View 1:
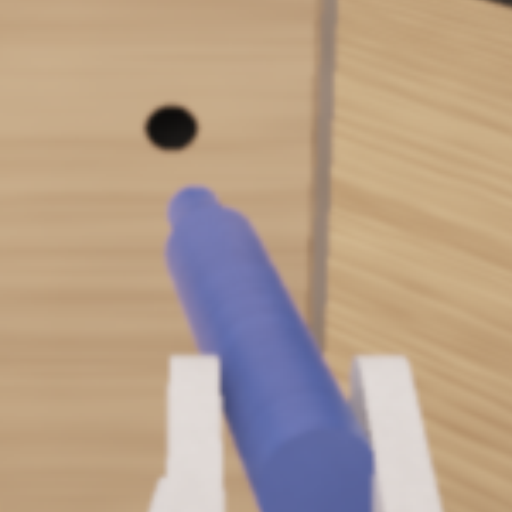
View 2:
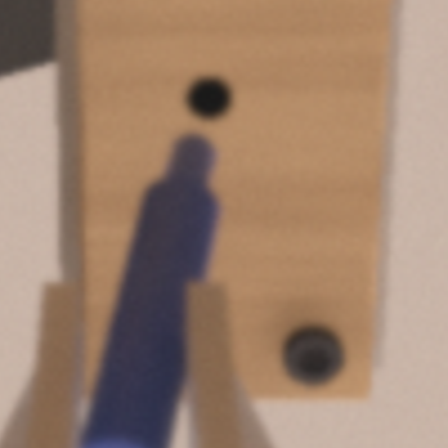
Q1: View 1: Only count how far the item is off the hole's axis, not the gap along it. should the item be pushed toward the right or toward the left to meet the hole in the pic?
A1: toward the left
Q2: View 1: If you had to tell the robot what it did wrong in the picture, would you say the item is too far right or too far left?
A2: I'd say it's too far right.
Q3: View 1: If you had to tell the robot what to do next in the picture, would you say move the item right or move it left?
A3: I'd say move it left.
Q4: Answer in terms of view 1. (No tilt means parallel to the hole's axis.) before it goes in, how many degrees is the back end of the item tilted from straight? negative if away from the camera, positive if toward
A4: +11°
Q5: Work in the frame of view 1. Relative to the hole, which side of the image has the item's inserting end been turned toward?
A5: Left
